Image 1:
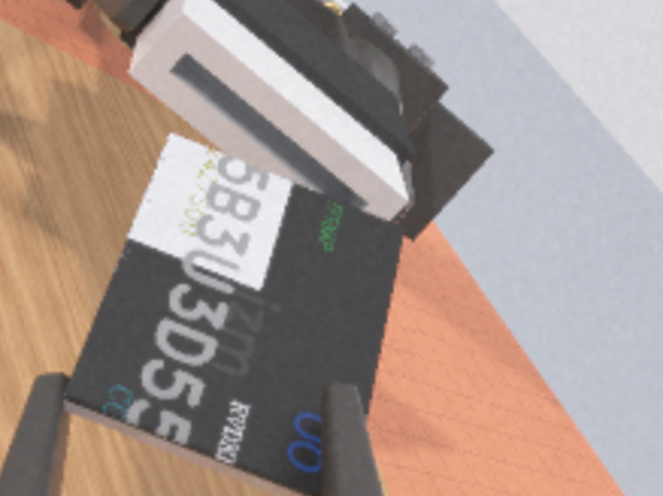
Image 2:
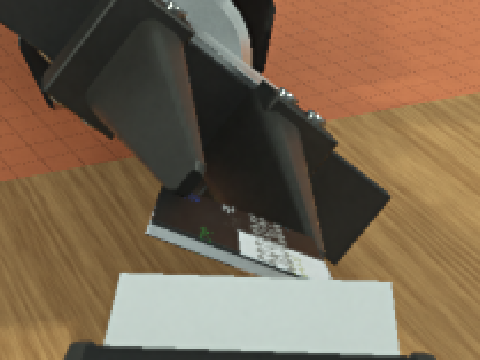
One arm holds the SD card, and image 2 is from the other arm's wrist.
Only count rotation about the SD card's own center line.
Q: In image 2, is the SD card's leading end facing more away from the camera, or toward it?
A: toward

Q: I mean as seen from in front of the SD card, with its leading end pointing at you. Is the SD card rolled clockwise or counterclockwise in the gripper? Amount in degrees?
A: counterclockwise, 17°
